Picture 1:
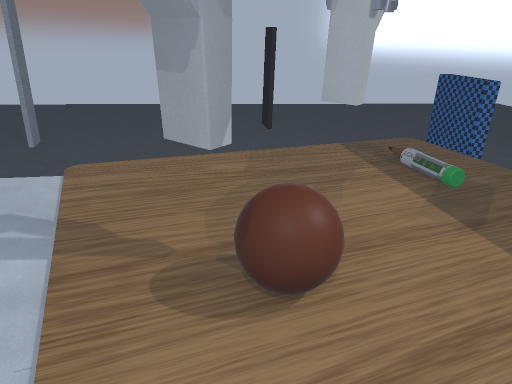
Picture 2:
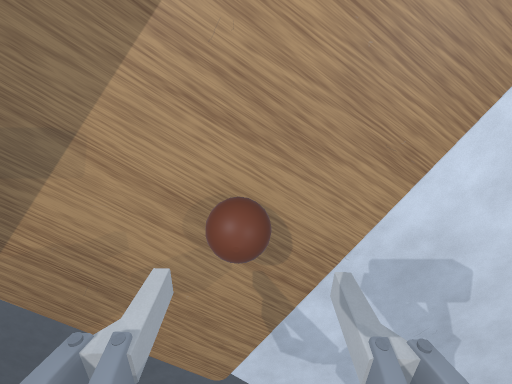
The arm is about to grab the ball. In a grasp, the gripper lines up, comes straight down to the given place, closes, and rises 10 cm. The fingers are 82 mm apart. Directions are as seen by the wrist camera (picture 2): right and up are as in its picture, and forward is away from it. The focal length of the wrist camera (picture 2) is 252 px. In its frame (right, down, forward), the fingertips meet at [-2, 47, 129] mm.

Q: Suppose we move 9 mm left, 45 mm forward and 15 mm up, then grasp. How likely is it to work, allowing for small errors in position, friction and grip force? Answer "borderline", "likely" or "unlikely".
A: borderline

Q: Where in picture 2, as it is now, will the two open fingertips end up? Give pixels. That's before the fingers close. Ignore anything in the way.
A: [180, 236] and [299, 238]
